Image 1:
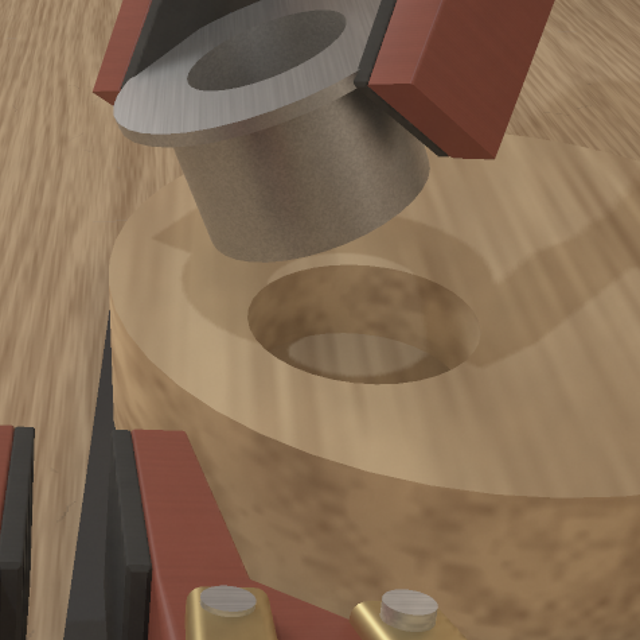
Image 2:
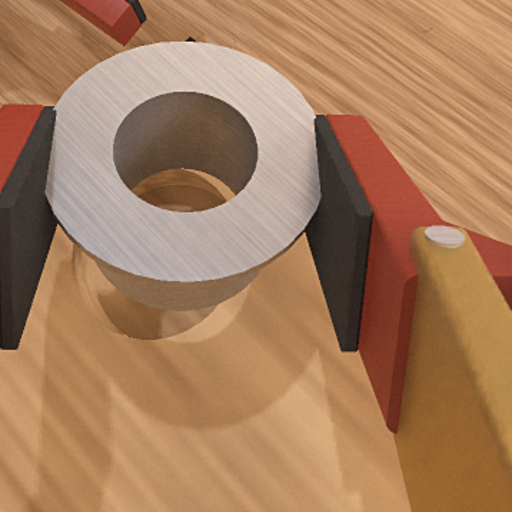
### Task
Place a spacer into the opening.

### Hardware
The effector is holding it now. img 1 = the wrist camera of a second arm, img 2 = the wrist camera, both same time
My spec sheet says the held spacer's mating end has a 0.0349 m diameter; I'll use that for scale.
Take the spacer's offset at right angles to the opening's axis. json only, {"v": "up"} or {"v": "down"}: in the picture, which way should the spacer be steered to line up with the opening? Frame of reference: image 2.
{"v": "down"}

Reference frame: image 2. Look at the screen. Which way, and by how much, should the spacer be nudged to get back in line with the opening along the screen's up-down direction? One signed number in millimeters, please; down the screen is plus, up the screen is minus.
+0.8 mm

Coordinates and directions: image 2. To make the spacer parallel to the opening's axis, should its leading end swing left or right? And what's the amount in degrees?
14.8° right

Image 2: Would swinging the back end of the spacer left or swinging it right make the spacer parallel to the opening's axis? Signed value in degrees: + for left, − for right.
14.8

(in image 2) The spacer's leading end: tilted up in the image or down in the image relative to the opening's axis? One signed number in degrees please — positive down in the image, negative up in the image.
14.9
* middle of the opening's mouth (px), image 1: [362, 319]
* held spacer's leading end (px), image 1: [316, 197]
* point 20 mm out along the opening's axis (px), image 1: [375, 202]
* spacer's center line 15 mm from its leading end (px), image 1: [286, 109]
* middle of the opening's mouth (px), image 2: [154, 249]
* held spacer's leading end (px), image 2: [181, 222]
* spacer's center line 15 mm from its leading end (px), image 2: [184, 179]
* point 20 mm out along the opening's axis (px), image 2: [125, 226]
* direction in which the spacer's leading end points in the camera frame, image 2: [-0.09, 0.63, 0.77]
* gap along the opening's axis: 17.7 mm
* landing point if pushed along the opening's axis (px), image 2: [202, 243]
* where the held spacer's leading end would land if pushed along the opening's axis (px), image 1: [309, 297]
